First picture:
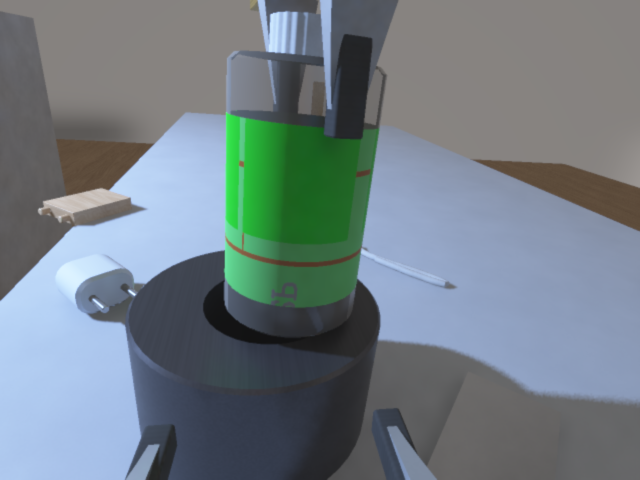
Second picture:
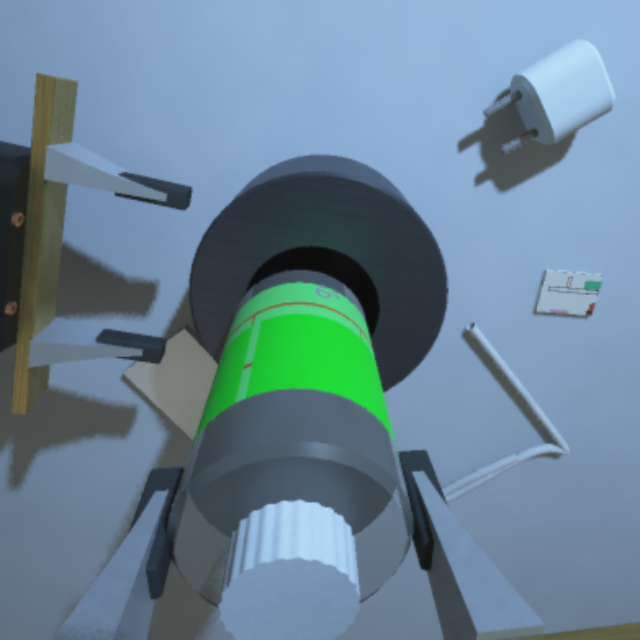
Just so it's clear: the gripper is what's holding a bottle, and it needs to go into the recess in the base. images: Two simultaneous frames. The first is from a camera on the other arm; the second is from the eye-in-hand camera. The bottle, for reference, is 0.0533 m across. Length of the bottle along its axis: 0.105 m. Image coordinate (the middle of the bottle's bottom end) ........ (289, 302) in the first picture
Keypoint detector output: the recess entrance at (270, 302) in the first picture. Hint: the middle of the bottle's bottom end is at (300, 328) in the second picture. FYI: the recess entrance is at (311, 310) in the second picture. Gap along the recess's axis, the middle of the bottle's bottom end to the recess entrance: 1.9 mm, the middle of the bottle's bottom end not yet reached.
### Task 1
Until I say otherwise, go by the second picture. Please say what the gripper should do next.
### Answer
Tilt the bottle's tail end 2 degrees left, pivoting on its leading end. Shift the bottle 4 mm right and 8 mm closer to the camera. Then guide it straight in.
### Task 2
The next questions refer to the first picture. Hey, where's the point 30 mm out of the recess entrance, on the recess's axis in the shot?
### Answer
(272, 238)
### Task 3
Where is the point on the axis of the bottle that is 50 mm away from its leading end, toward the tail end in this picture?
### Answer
(298, 186)
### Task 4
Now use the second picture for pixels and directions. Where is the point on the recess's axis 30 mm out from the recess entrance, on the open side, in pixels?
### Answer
(308, 349)
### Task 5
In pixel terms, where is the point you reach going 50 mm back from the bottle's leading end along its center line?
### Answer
(297, 411)
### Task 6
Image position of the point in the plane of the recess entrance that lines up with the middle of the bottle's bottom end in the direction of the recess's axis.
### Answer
(300, 326)
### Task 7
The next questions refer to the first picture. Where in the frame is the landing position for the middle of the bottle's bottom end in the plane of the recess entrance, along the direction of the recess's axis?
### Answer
(289, 306)
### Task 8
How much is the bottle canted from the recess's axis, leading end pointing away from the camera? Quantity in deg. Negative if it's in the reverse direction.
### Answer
-3
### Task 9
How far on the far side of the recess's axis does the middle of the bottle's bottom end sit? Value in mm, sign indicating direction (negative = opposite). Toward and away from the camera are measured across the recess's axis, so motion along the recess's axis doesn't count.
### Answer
-2
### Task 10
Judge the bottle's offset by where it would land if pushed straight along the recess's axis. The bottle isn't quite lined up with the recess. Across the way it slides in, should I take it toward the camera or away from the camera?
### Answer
away
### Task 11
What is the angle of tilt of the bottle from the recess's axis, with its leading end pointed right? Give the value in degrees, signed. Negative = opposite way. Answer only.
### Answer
-1
